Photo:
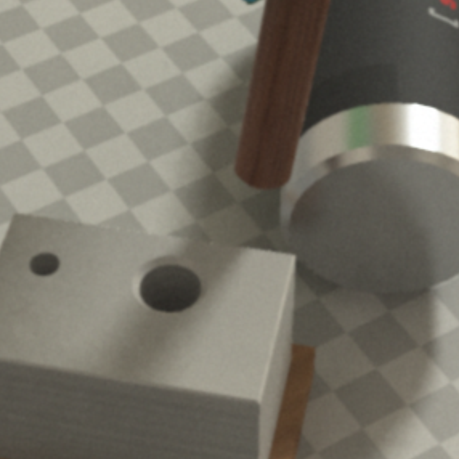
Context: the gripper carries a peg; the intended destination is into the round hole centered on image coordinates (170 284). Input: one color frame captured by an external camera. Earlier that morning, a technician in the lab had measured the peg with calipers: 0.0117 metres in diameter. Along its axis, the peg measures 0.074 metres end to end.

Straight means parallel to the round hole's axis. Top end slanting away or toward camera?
away

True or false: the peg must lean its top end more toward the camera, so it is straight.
True

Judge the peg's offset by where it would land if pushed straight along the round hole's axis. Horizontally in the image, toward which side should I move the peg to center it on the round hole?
The left.

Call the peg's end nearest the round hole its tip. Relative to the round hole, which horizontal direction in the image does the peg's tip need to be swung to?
Right

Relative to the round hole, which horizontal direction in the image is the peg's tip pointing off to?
Left

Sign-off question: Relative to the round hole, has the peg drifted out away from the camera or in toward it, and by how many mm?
Out away from the camera, 26.8 mm
